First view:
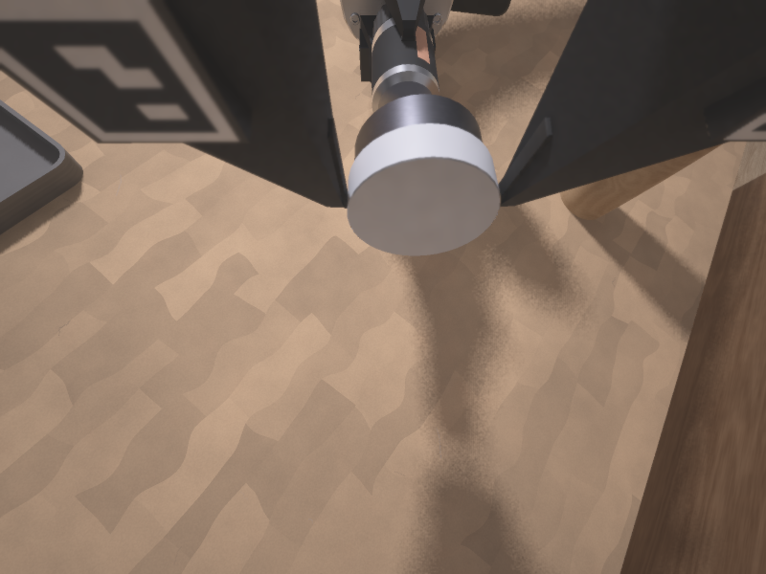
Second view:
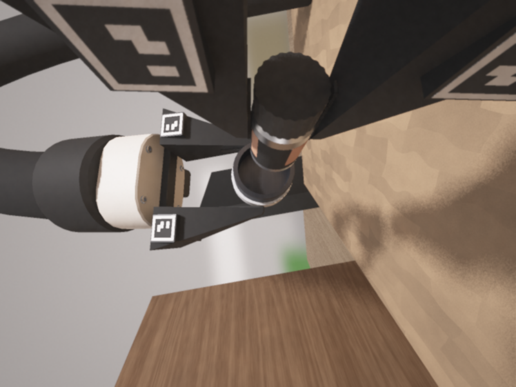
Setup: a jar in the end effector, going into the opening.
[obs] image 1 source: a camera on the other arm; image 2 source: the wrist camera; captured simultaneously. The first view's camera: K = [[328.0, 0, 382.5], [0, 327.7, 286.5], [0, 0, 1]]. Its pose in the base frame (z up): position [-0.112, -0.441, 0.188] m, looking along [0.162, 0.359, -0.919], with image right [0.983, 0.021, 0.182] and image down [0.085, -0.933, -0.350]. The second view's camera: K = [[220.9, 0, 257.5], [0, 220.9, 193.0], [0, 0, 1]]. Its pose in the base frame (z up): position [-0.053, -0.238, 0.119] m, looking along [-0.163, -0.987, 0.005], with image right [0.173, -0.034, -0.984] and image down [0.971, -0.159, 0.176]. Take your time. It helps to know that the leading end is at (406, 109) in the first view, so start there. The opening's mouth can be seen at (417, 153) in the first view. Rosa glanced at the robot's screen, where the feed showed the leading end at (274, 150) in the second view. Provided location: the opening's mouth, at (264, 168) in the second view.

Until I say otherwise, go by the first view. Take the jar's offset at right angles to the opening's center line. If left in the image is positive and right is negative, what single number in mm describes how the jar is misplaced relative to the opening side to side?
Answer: +2 mm
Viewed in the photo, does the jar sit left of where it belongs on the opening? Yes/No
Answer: Yes
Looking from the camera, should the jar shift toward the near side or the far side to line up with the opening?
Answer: Near side
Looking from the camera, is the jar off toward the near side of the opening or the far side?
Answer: Far side
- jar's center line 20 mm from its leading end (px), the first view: (403, 73)
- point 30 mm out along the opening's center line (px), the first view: (411, 90)
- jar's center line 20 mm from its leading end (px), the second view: (279, 131)
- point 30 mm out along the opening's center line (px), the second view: (269, 149)
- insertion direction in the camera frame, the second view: [-0.05, 0.19, 0.98]
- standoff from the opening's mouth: 24 mm
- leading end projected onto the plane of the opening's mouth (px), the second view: (269, 165)
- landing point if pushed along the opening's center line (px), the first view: (409, 161)
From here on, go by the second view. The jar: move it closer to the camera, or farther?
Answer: Closer
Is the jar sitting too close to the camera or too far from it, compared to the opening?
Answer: Too far
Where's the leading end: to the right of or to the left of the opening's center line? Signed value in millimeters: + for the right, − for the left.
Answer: 2
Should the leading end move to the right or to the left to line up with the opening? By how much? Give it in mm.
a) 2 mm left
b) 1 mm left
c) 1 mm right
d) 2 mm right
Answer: a
